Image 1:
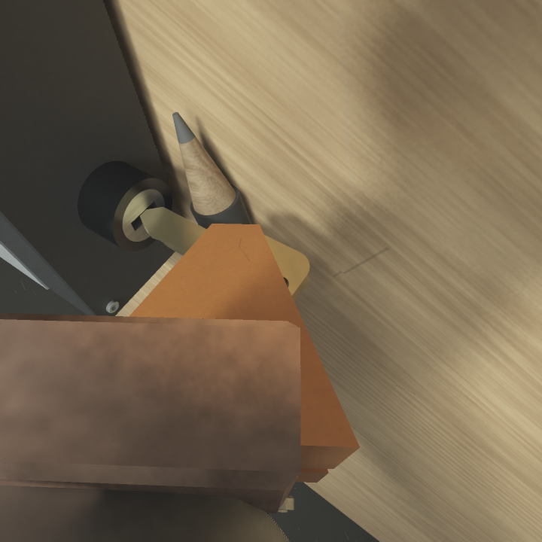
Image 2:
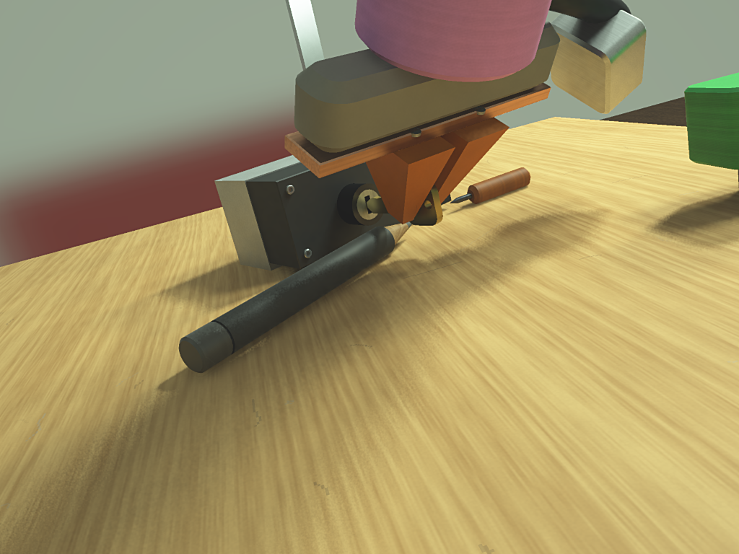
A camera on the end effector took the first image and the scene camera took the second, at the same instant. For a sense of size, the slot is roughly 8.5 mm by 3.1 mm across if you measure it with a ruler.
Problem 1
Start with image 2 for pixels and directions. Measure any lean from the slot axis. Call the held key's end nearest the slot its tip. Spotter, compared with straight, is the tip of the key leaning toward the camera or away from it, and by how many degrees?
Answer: Toward the camera, 2°

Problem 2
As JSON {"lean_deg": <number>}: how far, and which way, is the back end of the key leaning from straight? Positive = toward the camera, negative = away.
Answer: {"lean_deg": -2}

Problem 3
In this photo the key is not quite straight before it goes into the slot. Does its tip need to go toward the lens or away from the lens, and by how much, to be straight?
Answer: Away from the lens, 2°

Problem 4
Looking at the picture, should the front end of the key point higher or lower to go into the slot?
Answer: higher

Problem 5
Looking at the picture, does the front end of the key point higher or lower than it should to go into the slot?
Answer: lower

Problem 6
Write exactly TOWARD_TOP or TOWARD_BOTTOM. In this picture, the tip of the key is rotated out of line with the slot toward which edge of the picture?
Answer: TOWARD_BOTTOM
